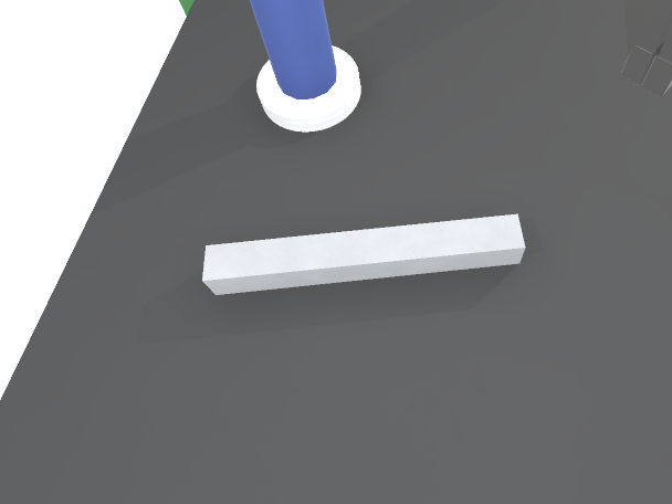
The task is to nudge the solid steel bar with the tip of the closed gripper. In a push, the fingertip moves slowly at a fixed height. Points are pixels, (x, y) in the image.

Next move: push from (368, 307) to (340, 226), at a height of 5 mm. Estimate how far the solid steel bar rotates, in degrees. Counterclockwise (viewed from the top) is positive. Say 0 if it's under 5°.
-26
